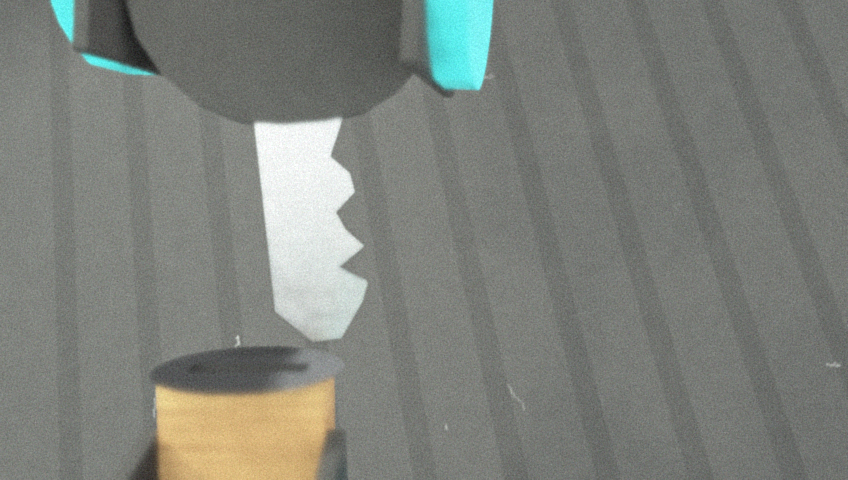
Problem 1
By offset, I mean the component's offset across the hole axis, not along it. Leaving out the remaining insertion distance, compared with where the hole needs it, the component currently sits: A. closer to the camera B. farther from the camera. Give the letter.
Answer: B

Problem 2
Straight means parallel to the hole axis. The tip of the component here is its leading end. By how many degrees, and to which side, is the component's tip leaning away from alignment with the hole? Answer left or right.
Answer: 5 degrees, right

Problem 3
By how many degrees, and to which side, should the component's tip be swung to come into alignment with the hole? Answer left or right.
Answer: 5 degrees, left

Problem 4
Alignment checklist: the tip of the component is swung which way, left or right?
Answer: right

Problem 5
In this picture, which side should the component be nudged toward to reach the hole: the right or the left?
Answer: It should be nudged toward the left.

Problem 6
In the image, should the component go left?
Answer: Yes

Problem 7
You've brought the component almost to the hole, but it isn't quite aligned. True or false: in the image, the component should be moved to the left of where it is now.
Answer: True
